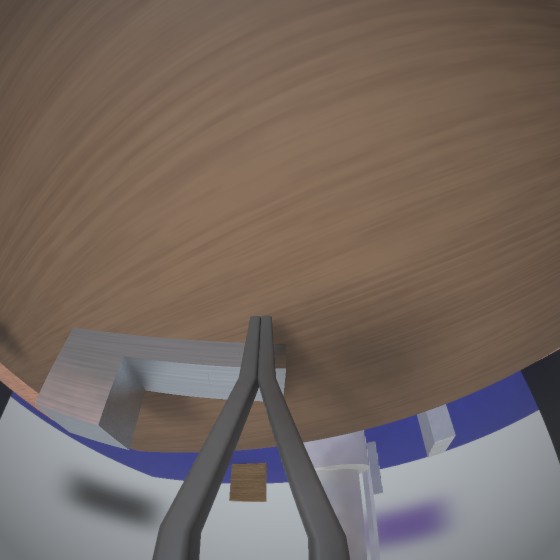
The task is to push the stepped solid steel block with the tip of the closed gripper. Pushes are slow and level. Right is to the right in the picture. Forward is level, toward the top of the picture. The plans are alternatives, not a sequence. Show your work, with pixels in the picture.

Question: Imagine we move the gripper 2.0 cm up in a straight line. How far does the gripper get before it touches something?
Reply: Path of the gripper's tip: (261, 323) to (259, 364)
Height above the table: 1.0 cm to 3.1 cm
Nothing is in the way.
Answer: All the way

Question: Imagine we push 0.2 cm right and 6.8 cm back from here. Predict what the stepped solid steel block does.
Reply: Center of mass: (131, 383)
Path: (261, 323) to (270, 398)
Looking along the push, its line passes 7.7 cm left of the center of mass.
Pushing on the left turns it clockwise.
Answer: It slides, and turns clockwise by about 25° (seen from above).

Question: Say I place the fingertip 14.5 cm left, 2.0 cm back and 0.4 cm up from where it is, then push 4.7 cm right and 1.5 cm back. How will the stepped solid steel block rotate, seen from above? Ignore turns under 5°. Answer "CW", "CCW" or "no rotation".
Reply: Center of mass: (131, 383)
Path: (36, 337) to (98, 361)
Looking along the push, its line passes 0.1 cm left of the center of mass.
That leaves almost no lever to turn it.
Answer: no rotation
